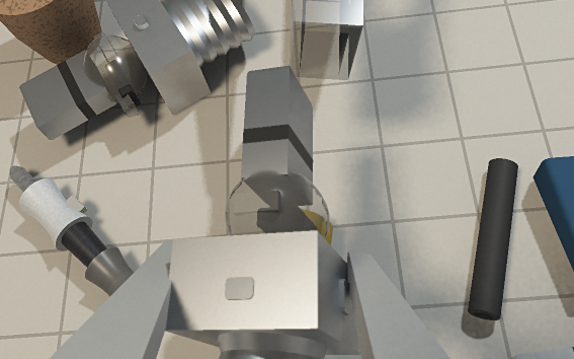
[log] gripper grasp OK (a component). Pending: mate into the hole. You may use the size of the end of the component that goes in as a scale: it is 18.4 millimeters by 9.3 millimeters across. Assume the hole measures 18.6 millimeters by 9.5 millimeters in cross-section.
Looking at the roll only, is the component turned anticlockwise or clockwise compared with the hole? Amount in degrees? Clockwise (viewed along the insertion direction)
Anticlockwise, 19°
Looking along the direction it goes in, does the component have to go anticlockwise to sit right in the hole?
No
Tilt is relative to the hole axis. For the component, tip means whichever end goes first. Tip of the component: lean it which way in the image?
Right
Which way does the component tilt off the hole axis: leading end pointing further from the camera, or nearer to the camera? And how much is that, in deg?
Further, 1°
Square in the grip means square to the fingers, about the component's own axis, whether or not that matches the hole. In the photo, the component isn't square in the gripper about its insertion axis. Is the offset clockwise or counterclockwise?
Counterclockwise
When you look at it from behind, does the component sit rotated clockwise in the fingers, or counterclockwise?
counterclockwise
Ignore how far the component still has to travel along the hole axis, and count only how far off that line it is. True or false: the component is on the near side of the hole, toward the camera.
True
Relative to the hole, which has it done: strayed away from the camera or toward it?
toward
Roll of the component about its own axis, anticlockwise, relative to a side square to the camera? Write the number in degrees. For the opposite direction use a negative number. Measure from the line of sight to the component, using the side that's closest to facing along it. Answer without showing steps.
18
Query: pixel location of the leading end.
(281, 88)
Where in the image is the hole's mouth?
(322, 54)
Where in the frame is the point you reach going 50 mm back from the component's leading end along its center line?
(274, 330)
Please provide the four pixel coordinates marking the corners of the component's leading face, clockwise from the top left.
(248, 71), (289, 65), (311, 103), (274, 108)
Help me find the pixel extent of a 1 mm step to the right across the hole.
4.4
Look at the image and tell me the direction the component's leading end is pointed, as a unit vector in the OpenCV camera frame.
[0.03, -0.89, 0.46]
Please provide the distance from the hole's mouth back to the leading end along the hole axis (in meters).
0.010 m
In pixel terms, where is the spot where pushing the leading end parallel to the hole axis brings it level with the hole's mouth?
(284, 48)
